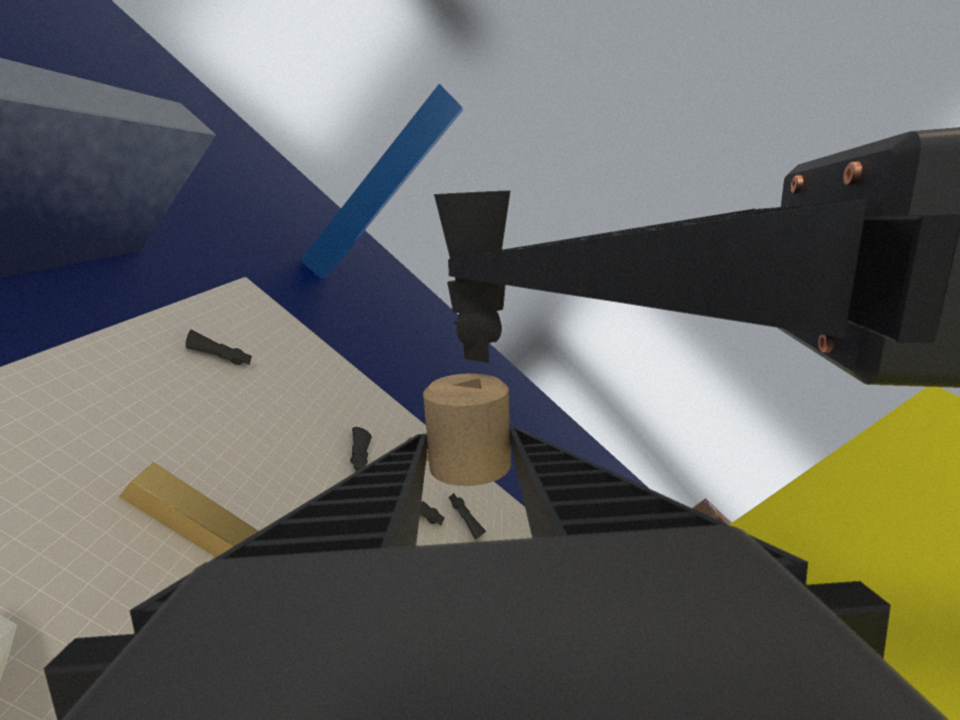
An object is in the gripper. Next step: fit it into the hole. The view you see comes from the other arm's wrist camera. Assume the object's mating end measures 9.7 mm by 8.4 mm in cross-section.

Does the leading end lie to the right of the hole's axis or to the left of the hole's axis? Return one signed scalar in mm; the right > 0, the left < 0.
+3.9
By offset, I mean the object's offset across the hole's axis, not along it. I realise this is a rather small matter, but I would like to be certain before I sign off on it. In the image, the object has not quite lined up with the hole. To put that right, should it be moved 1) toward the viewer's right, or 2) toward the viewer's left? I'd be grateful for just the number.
2
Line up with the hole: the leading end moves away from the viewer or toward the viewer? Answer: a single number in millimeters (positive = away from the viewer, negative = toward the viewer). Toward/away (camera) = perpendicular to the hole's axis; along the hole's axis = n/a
-5.4
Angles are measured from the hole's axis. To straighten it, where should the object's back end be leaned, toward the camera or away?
It should be leaned away from the camera.
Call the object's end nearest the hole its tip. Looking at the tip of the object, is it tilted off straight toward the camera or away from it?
Away
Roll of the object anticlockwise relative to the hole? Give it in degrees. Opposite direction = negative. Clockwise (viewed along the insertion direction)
-1
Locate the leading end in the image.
[480, 358]
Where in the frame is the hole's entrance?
[470, 383]
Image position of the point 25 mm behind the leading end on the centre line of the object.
[476, 286]
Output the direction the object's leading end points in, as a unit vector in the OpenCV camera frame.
[0.05, 0.94, 0.35]
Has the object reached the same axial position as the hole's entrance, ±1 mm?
No
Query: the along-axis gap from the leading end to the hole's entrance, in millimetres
7.0
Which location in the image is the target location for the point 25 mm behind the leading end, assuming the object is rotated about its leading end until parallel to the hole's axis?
[477, 285]
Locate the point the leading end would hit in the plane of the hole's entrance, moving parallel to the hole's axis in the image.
[481, 378]
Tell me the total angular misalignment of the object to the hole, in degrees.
5
